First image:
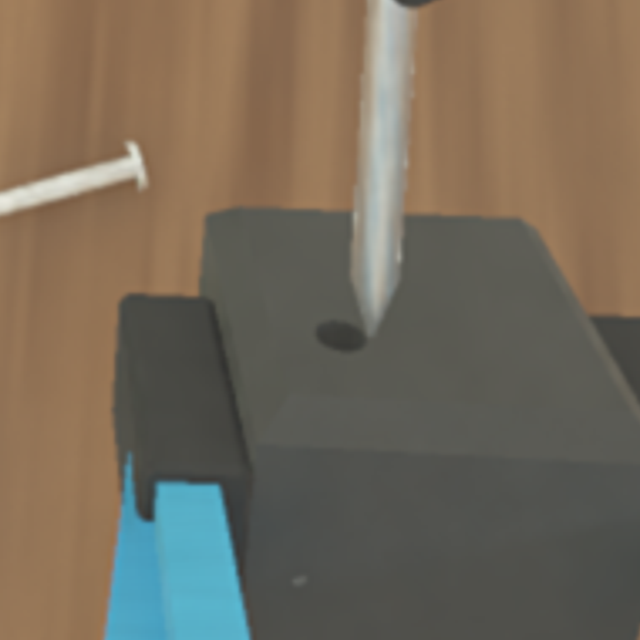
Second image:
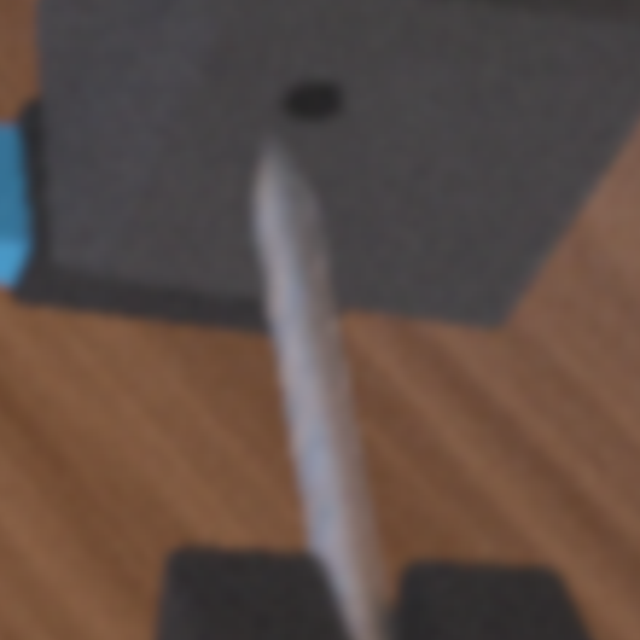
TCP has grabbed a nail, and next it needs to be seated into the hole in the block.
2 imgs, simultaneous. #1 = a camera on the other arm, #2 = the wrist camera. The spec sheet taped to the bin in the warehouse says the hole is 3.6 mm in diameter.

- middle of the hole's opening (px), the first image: (340, 336)
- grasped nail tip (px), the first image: (370, 334)
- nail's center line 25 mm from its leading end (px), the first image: (392, 5)
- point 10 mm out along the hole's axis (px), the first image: (355, 213)
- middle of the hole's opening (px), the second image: (314, 102)
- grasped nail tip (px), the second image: (272, 137)
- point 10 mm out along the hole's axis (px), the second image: (338, 247)
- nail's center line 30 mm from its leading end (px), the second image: (355, 611)
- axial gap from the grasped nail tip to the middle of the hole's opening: 1.7 mm
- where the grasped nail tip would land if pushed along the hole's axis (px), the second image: (268, 113)
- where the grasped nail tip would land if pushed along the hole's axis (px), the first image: (368, 355)

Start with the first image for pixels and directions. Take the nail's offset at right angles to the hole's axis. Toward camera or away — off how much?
1.6 mm toward the camera.

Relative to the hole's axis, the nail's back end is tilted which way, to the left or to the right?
left

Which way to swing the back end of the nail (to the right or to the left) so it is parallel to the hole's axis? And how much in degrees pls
right, 3 degrees
